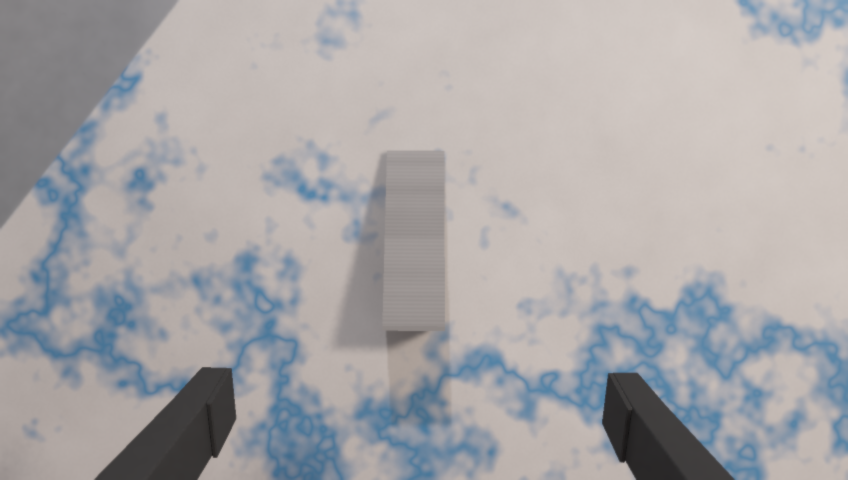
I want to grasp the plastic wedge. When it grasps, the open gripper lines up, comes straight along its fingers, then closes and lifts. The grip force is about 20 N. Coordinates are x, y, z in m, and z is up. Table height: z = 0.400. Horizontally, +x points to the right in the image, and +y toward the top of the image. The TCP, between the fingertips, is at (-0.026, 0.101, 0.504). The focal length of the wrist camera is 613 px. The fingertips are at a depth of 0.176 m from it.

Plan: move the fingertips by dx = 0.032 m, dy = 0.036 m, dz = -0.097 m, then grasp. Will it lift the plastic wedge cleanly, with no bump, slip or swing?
Yes.
